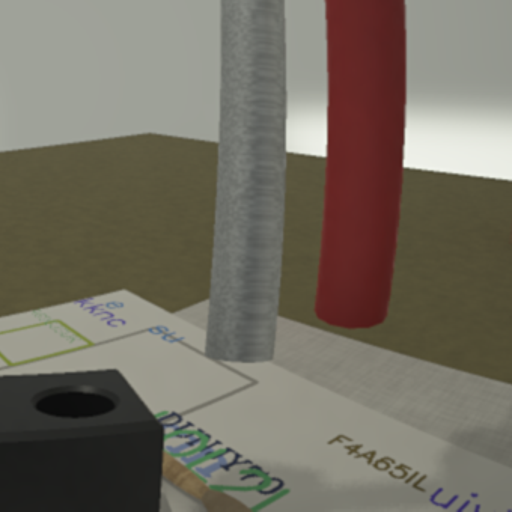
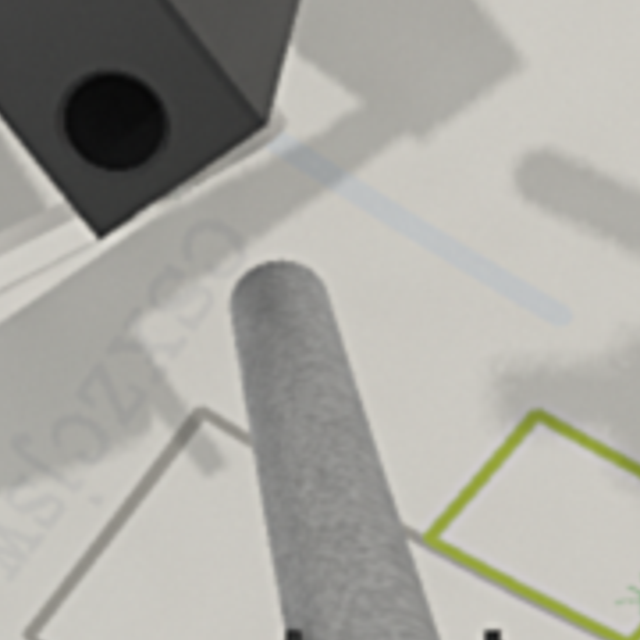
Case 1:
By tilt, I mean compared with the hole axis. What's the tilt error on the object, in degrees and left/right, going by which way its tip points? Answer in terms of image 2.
9° left
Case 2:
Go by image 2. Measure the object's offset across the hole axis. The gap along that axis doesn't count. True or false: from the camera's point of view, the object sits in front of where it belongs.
False
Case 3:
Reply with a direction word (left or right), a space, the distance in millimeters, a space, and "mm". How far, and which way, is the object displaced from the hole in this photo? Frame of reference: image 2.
right 22.5 mm
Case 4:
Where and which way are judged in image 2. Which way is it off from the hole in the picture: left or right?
Right
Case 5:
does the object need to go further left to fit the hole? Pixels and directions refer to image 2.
yes
